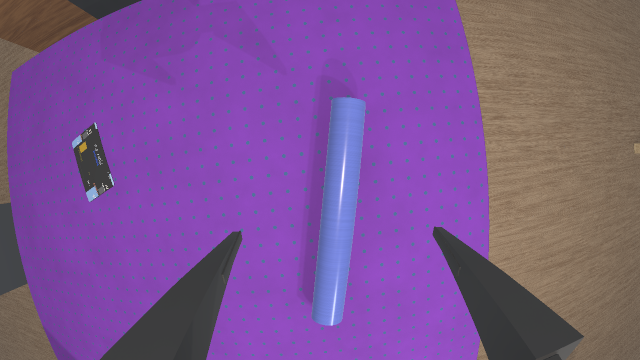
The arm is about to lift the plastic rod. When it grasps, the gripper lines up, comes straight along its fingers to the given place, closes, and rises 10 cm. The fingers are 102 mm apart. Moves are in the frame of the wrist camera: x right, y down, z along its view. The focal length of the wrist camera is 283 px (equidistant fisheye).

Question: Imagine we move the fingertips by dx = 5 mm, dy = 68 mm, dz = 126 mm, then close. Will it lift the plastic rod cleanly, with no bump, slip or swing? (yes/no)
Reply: yes

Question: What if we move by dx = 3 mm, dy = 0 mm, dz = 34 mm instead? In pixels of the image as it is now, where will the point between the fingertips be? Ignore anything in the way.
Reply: [341, 224]

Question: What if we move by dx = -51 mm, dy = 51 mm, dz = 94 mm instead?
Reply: [273, 270]

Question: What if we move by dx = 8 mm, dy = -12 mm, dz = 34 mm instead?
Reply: [348, 205]

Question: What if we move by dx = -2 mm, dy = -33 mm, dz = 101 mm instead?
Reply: [329, 174]
